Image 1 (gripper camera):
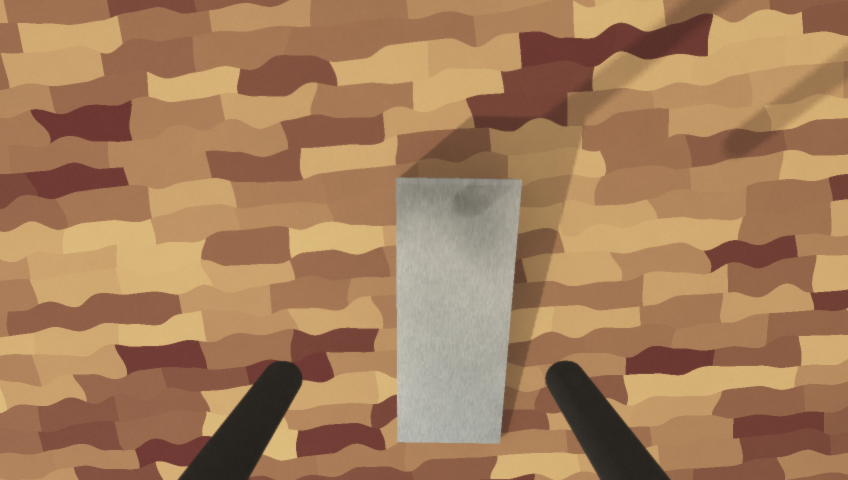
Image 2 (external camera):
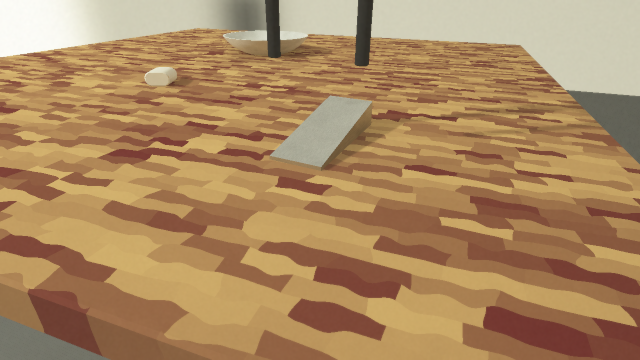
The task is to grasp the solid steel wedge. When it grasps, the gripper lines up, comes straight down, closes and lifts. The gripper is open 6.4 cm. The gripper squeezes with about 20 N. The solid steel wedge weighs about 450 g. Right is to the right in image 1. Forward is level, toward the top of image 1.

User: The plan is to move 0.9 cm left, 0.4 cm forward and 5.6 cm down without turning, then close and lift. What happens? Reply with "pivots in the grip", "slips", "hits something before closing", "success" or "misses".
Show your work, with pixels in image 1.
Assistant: Open fingertips: (317, 302) and (483, 302)
Their height above the table: 0.6 cm
Way in: a finger hits the solid steel wedge at (501, 297).
Answer: hits something before closing
